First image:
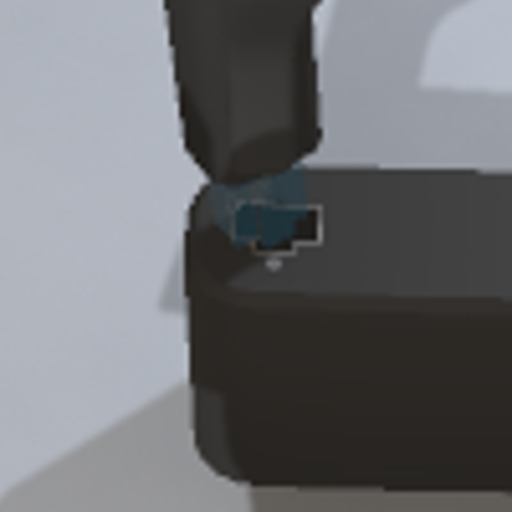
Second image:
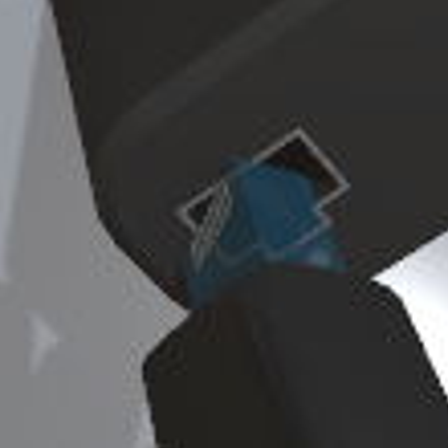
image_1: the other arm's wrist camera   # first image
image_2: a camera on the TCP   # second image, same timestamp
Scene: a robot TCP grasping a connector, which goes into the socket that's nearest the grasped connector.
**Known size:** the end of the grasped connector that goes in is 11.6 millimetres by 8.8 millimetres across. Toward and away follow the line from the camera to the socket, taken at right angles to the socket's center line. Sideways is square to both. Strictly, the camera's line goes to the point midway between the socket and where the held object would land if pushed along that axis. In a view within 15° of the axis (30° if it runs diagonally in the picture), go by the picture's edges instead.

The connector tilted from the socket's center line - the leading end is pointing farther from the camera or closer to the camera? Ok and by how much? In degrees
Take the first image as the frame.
farther, 1 deg
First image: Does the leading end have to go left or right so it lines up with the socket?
right
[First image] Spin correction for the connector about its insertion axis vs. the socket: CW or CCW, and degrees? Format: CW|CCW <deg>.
CW 33
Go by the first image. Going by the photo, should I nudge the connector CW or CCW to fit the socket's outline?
Nudge it 33° CW.
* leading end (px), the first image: x=261, y=218
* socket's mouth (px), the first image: x=277, y=223
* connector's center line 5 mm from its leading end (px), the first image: x=258, y=194
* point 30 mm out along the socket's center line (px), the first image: x=276, y=61
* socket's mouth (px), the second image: x=262, y=199
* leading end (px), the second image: x=241, y=216
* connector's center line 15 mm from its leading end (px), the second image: x=285, y=351
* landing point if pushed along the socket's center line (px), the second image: x=240, y=212
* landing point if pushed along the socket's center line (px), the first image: x=261, y=221
